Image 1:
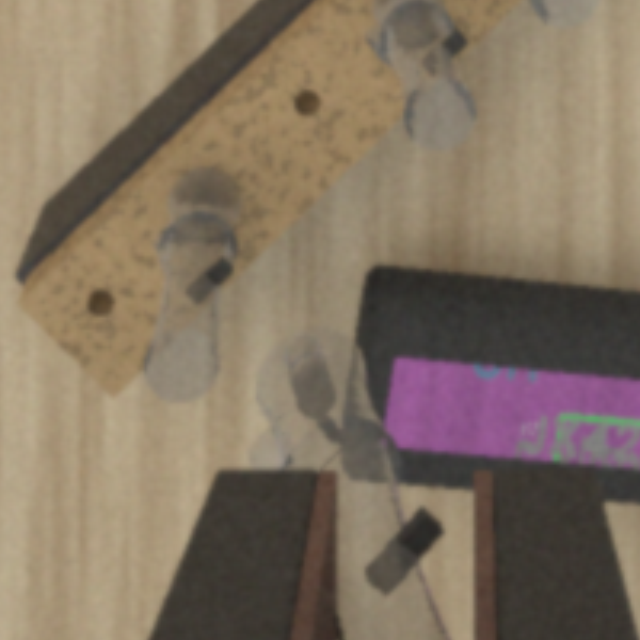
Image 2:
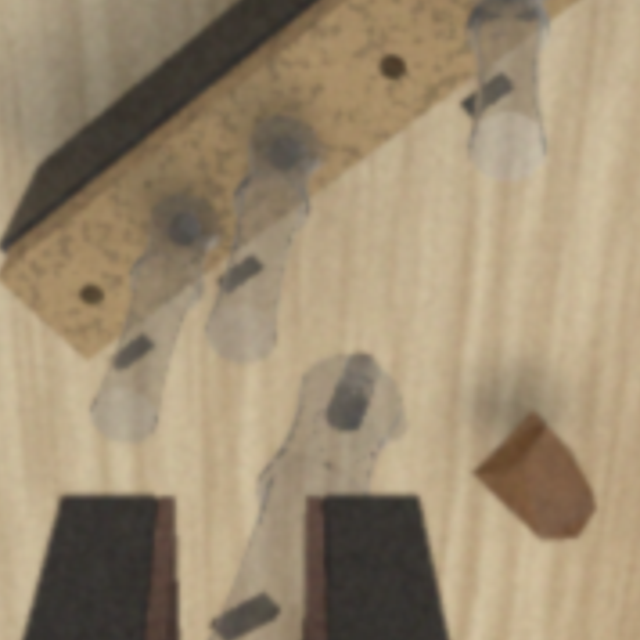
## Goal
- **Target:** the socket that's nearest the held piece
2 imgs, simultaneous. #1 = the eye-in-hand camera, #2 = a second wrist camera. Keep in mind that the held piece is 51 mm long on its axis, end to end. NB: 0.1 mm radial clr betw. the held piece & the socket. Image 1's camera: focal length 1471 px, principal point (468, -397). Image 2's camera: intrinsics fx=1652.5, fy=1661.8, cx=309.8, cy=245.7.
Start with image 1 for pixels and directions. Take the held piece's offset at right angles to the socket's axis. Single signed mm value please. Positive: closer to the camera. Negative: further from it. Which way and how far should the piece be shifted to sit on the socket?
0.7
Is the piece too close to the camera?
No.
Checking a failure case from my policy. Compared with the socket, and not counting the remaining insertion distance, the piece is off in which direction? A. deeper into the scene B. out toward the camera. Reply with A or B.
A
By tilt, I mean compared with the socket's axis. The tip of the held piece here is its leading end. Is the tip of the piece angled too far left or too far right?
Too far left
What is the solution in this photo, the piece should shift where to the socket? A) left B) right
B
